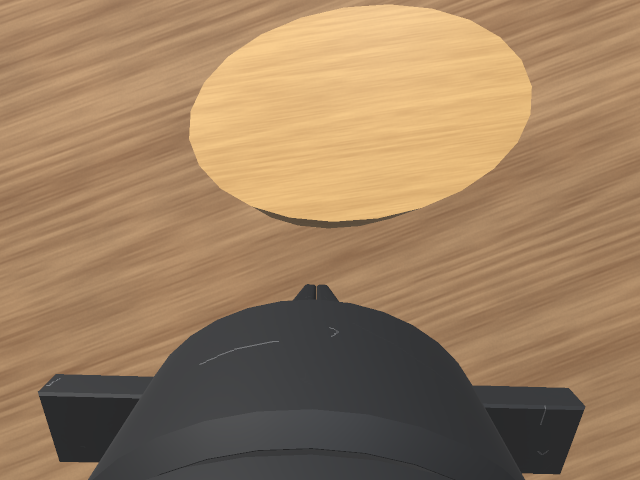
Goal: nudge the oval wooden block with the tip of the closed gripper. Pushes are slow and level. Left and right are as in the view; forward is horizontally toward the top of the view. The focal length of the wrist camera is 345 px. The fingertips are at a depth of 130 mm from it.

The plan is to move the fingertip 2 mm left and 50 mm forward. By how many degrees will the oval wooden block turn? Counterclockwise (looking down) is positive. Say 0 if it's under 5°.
-17

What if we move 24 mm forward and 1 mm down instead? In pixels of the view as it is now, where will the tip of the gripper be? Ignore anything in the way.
[316, 228]

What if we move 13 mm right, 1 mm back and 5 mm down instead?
[349, 293]

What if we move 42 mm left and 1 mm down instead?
[205, 291]
